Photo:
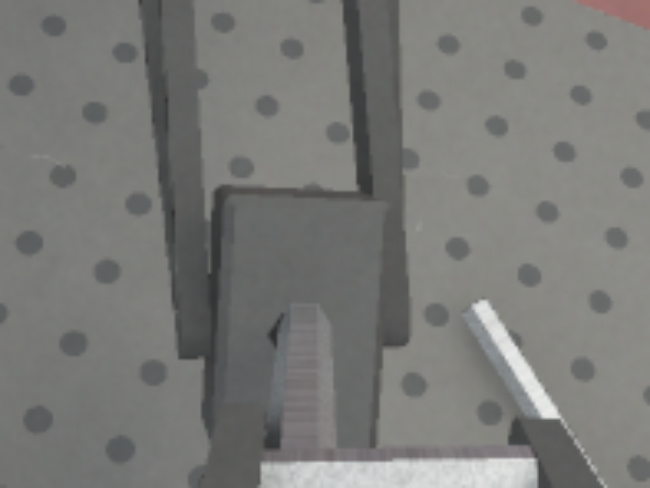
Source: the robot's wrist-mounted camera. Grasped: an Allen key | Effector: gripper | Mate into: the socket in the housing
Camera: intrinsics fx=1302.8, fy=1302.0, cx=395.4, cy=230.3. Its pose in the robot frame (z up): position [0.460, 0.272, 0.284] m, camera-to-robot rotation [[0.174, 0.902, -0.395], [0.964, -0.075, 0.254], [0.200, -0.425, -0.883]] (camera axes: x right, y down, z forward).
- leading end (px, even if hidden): x=304, y=324
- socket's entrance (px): x=293, y=335
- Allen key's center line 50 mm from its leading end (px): x=301, y=430
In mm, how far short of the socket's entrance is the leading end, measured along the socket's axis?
Can't tell exactly from nearly end-on: roughly 0 to 20 mm. A side view would settle it.
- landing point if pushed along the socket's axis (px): x=295, y=313
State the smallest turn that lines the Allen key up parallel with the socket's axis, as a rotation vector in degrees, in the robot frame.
[-8, -3, 5]
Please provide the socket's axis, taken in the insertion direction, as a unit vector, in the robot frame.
[-0.52, 0.04, -0.85]
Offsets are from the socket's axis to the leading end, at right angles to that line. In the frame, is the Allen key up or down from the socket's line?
It's up from the line in the frame.
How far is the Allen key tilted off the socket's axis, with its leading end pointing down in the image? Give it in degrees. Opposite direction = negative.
-4
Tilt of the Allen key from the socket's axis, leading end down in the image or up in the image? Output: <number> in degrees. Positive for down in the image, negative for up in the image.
-4
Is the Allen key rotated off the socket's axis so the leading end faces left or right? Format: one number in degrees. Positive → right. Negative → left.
9
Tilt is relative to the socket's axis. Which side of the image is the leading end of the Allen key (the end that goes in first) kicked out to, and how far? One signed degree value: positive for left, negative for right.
-9°
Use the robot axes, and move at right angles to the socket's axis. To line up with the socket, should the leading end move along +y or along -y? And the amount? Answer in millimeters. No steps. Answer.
-y, 0.6 mm
